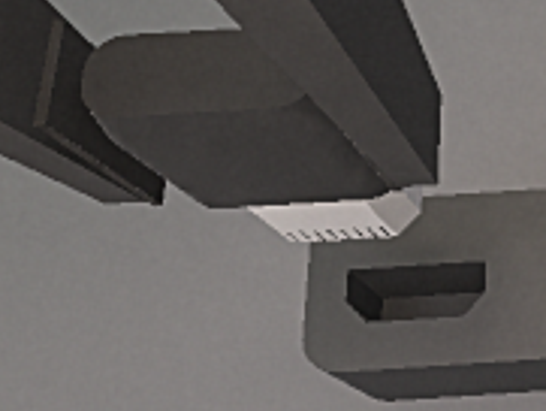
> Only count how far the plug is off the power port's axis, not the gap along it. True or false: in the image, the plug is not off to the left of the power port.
False

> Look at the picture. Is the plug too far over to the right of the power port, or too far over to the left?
left

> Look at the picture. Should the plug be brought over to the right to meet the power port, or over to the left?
right

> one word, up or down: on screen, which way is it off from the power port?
up

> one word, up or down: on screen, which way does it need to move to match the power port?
down
